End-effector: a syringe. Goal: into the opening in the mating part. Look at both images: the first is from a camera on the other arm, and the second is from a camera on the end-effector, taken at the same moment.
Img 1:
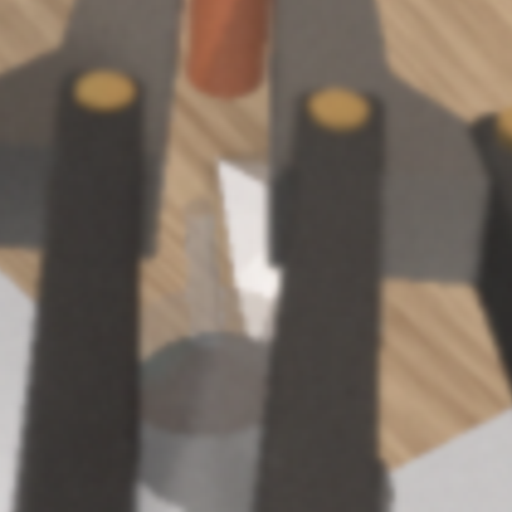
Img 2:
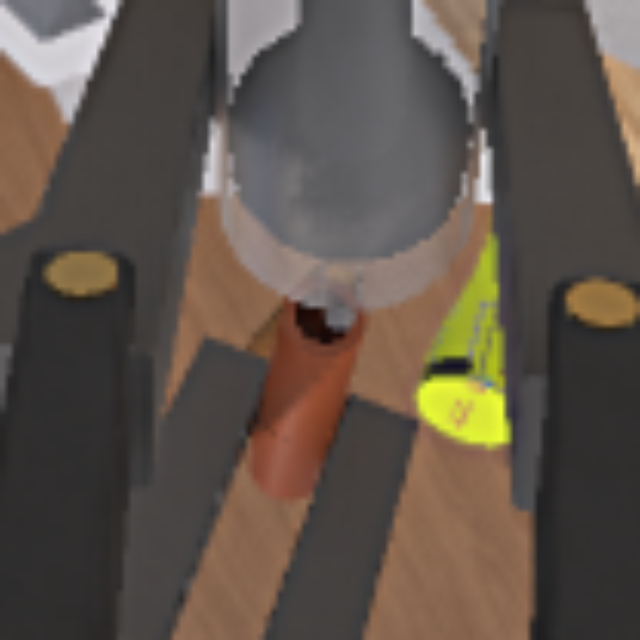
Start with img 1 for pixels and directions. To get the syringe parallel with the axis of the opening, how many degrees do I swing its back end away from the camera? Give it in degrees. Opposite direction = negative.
3
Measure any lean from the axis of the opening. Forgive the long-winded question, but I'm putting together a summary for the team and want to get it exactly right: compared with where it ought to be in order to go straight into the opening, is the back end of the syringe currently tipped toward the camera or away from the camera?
Toward
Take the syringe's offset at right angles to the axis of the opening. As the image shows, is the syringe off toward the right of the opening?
No
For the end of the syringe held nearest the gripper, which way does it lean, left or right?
right
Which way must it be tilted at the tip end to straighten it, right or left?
right
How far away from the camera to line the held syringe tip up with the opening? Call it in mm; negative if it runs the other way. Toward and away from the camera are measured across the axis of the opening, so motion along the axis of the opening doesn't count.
7
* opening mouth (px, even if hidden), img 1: (225, 73)
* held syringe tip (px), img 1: (198, 207)
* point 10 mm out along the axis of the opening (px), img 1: (221, 146)
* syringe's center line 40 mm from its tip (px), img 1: (220, 490)
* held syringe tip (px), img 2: (340, 314)
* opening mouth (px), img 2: (324, 316)
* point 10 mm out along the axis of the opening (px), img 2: (337, 263)
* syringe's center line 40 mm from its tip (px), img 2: (353, 61)
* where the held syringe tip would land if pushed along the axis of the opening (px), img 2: (322, 382)
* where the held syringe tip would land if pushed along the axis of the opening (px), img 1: (202, 112)
